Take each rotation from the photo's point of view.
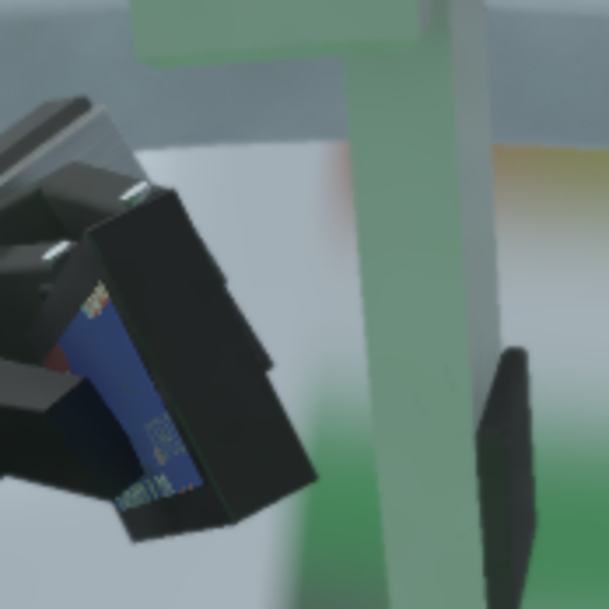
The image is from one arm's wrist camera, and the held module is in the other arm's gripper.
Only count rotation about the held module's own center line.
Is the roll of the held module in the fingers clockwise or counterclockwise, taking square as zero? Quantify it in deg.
clockwise, 11.8°
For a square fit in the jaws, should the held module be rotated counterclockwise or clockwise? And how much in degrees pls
counterclockwise, 11.8°
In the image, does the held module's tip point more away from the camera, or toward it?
toward
